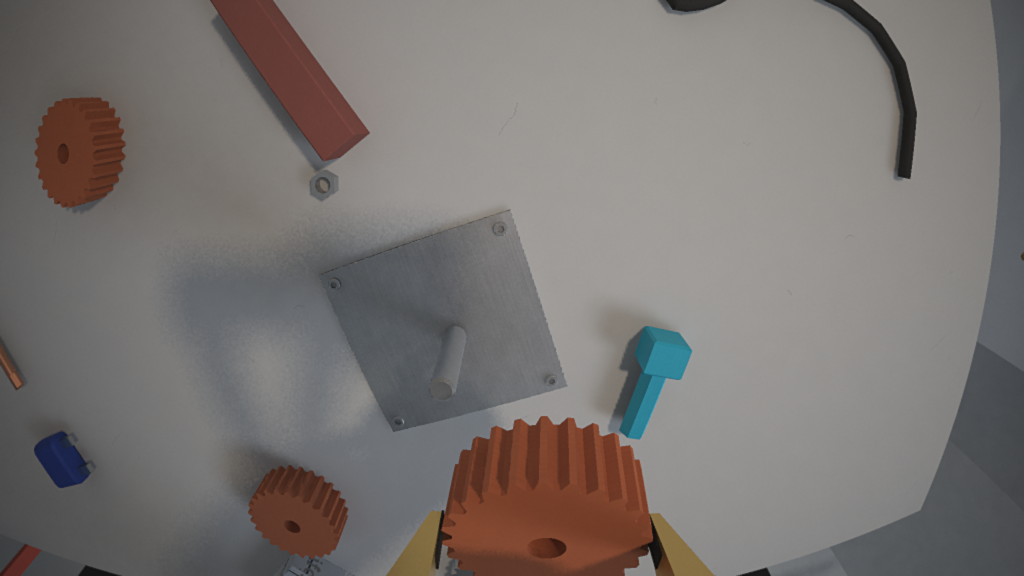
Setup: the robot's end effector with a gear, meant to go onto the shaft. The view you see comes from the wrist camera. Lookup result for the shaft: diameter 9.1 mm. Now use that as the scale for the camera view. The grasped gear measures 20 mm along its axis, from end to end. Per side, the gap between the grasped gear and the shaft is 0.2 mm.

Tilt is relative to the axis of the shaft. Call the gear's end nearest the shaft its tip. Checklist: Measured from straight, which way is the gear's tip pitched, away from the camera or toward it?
The tip is pitched 8° toward the camera.
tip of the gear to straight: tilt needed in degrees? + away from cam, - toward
+8°
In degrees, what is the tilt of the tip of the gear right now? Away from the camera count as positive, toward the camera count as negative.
-8°
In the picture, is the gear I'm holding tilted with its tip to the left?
No
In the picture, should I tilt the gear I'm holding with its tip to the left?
Yes
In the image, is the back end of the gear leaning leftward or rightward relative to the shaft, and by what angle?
Leftward, 3°
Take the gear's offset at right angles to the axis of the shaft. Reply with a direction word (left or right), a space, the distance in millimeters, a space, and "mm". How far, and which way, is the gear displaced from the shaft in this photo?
right 32.6 mm
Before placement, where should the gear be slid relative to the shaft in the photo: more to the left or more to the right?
It should be slid more to the left.
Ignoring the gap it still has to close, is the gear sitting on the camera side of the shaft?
No
